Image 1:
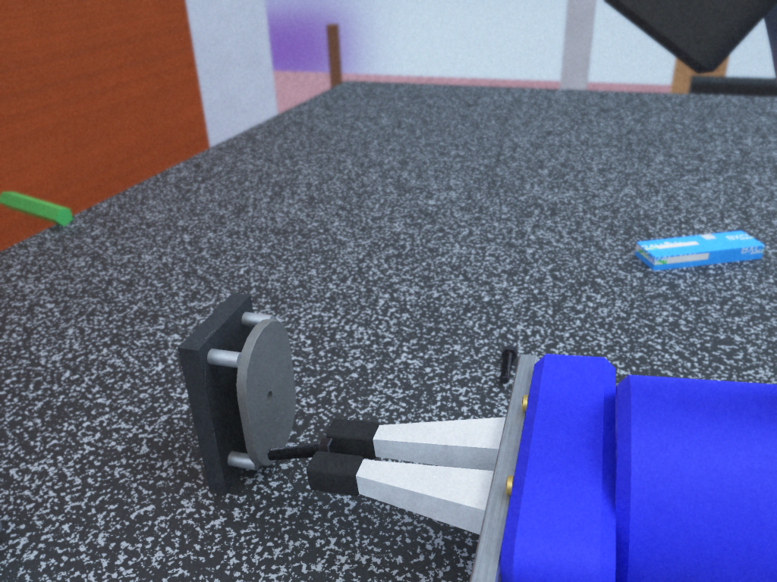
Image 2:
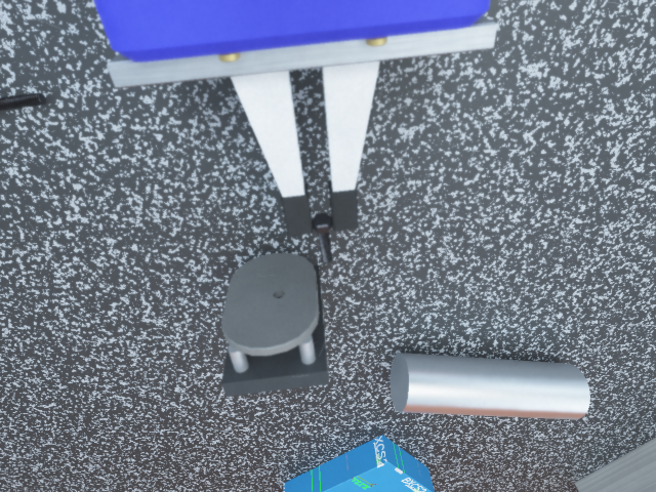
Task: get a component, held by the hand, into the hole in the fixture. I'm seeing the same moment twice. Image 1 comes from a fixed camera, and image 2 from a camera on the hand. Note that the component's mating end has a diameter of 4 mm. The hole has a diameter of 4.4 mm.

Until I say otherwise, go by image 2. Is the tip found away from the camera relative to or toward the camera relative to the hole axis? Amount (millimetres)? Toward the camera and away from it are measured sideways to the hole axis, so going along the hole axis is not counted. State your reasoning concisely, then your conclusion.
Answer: Image 2: tip at (327, 260), hole at (278, 294)
Image 1: tip at (270, 454), hole at (269, 397)
Let g be the gap along the axis, d the offset away from image 2's camera, and s the offset to the right in image 2
s ≈ 20.1 mm
In image 2 it looks 8.4 mm out along the axis: 0.77 g + 0.64 d - 0.05 s = 8.4
In image 1 it looks 17.5 mm across the axis (down is positive): 0.7 d + 0.71 s = 17.5
Solving: g = 8.4 mm, d = 4.6 mm
Answer: 4.6 mm away
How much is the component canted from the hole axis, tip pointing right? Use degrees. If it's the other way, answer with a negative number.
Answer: +2
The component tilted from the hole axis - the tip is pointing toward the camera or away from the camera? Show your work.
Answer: If it were straight, the component would be seen about 54° from end-on
It's seen about 37° from end-on
Its tail end leans 54 - 37 = 17° toward the camera, so its tip points away from the camera
Answer: Away
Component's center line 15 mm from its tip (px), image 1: (311, 451)
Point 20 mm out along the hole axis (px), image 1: (324, 406)
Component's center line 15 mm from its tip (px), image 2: (323, 234)
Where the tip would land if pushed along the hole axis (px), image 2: (329, 277)
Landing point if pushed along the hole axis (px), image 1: (246, 449)
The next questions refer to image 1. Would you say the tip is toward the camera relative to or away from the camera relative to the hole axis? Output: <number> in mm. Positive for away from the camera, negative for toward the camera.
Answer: -10.0
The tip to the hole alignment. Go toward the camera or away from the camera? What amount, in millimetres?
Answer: 10.0 mm away
